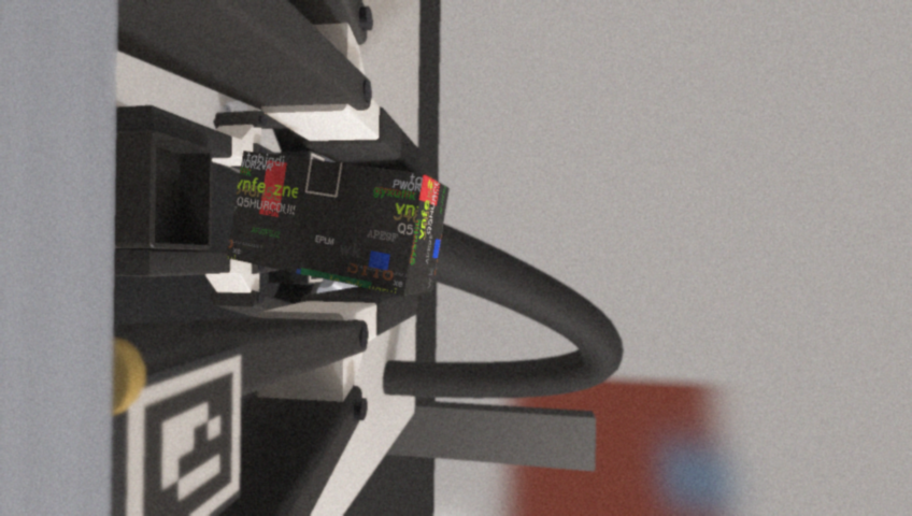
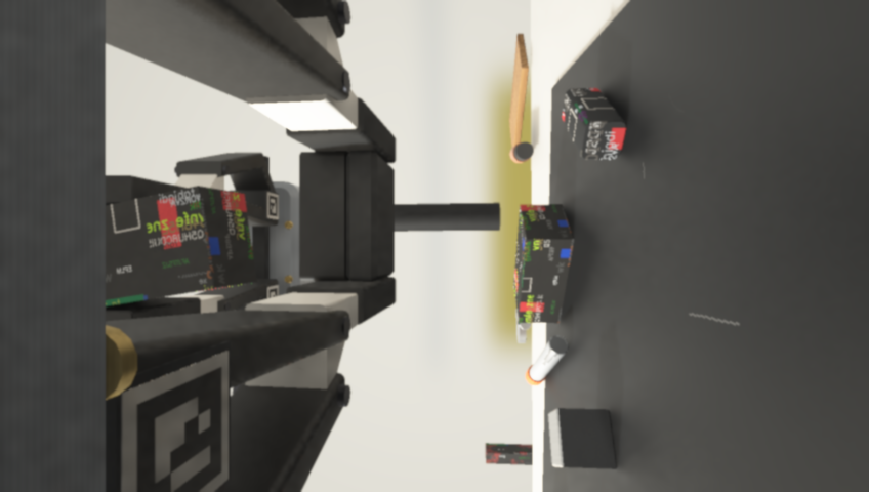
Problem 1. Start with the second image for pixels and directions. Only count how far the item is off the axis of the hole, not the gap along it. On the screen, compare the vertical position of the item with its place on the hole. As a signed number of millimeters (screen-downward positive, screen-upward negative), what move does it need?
-6.1 mm

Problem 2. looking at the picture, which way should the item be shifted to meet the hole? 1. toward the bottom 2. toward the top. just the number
2

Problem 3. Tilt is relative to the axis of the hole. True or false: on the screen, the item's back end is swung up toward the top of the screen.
False

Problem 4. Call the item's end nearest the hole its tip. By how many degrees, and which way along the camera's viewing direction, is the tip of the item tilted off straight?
5.4° toward the camera

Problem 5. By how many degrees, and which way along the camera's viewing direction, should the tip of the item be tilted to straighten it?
5.4° away from the camera

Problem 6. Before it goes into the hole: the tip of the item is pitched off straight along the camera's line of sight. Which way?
Toward the lens

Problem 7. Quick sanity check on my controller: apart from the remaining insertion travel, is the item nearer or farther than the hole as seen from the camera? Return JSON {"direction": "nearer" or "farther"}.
{"direction": "farther"}

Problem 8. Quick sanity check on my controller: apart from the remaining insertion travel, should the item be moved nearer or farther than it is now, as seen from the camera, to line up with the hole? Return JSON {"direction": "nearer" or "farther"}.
{"direction": "nearer"}
